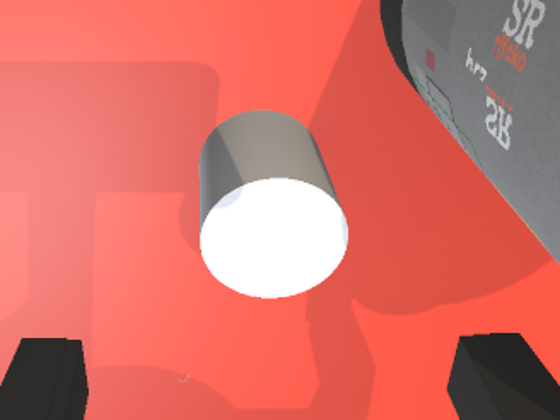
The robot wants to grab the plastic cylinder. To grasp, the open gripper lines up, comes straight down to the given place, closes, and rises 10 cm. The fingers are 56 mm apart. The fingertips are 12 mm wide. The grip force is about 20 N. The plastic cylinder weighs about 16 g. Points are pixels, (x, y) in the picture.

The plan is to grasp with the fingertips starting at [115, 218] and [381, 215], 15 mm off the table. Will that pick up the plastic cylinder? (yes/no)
yes
